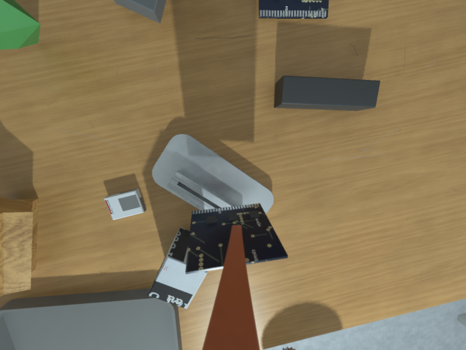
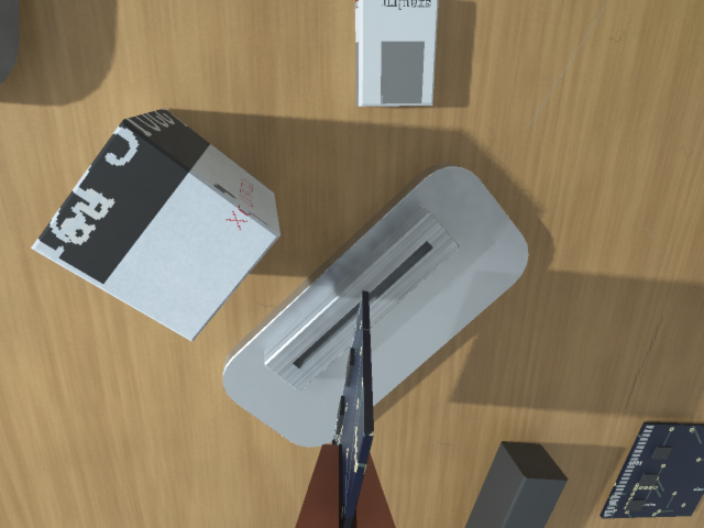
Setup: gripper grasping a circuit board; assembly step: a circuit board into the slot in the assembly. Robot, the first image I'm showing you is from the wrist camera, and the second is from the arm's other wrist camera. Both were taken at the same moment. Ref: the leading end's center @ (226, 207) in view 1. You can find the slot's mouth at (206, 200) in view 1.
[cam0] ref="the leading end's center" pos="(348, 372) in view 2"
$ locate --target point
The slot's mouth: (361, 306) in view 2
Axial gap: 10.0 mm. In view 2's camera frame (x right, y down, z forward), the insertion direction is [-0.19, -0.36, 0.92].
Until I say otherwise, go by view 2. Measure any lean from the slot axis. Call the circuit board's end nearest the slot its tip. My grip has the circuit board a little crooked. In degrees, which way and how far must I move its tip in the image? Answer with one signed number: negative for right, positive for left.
12°
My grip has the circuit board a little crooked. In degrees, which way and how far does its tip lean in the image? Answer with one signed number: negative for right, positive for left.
-12°
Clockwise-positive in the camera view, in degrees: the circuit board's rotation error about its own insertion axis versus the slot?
-38°
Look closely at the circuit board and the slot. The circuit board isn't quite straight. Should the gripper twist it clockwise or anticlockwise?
clockwise
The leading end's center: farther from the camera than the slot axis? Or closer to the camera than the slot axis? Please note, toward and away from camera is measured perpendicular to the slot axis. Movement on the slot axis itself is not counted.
farther
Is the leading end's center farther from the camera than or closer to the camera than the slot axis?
farther
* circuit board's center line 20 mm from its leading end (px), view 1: (230, 225)
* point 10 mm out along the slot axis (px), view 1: (205, 205)
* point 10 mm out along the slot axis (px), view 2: (369, 323)
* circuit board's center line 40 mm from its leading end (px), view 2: (344, 503)
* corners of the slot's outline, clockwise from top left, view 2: (292, 363), (427, 240), (433, 247), (299, 369)
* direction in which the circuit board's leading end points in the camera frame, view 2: [0.02, -0.39, 0.92]
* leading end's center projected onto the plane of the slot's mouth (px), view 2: (342, 352)
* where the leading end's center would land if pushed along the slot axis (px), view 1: (226, 202)
